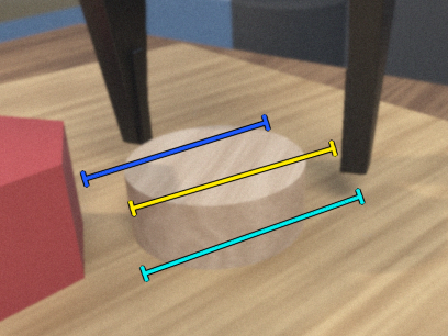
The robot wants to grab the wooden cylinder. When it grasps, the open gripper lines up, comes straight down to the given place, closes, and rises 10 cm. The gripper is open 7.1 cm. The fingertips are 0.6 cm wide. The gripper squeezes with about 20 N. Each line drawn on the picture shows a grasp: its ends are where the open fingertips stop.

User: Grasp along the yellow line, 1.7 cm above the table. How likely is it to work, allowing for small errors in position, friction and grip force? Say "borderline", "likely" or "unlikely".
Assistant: likely
